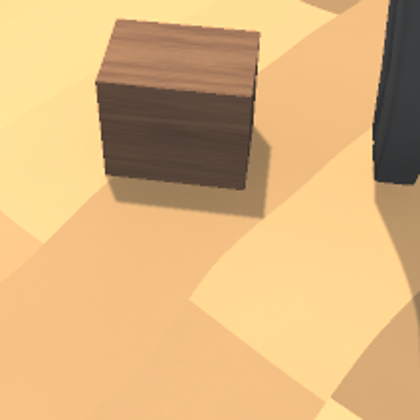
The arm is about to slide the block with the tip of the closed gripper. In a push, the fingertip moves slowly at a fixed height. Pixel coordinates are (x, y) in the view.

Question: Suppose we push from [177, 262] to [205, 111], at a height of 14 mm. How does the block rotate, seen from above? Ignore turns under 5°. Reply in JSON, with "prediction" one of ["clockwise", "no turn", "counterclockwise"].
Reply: {"prediction": "counterclockwise"}
